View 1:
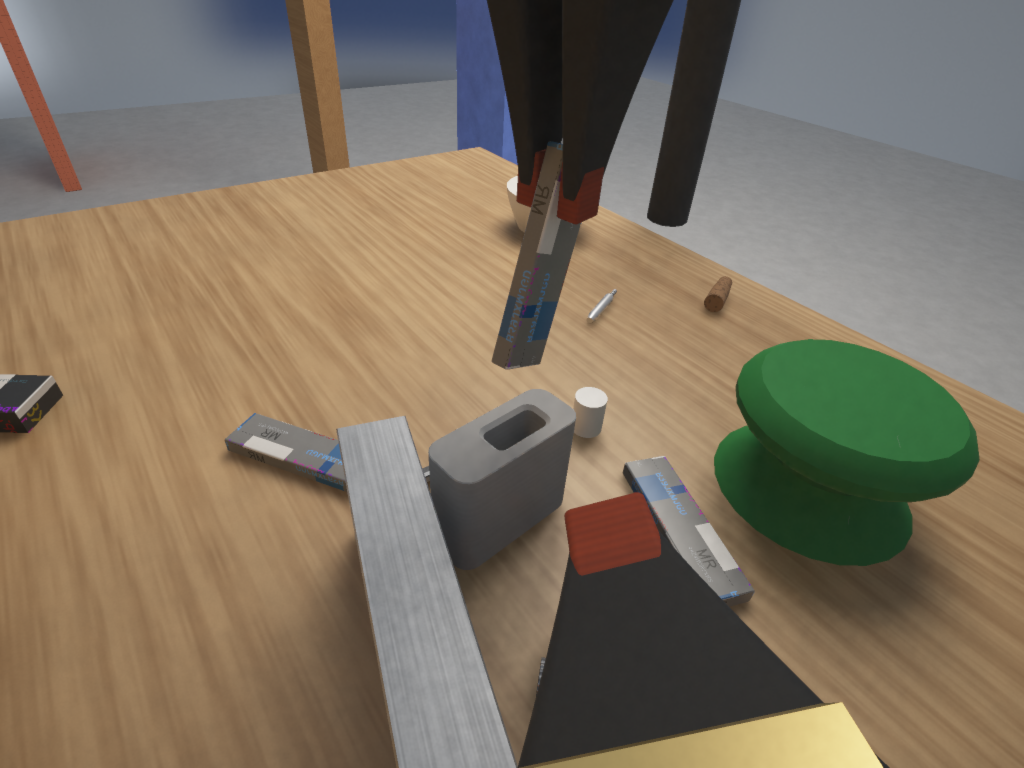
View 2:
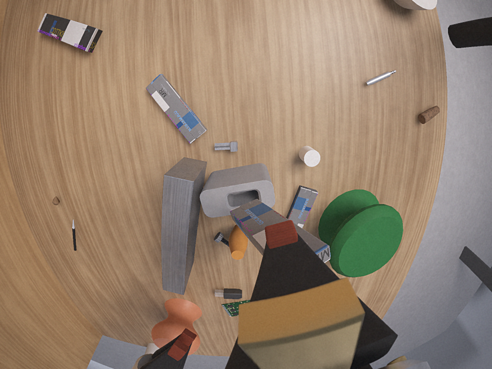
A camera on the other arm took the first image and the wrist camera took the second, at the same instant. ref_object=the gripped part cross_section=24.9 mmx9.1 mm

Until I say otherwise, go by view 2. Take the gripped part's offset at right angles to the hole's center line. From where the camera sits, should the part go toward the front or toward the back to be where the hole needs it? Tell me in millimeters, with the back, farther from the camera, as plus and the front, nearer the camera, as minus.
+6 mm
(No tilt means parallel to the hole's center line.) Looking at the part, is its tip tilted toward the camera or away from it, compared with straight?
away
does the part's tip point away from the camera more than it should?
yes
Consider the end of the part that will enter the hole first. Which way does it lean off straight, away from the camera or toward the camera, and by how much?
Away from the camera, 10°
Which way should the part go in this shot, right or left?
It should go left.
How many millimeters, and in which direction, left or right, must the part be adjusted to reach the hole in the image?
2 mm, left
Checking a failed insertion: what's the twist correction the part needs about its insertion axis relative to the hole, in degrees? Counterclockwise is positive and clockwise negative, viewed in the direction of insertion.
-6°
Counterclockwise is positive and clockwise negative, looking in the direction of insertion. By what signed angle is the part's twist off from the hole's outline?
+6°
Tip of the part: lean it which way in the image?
Right
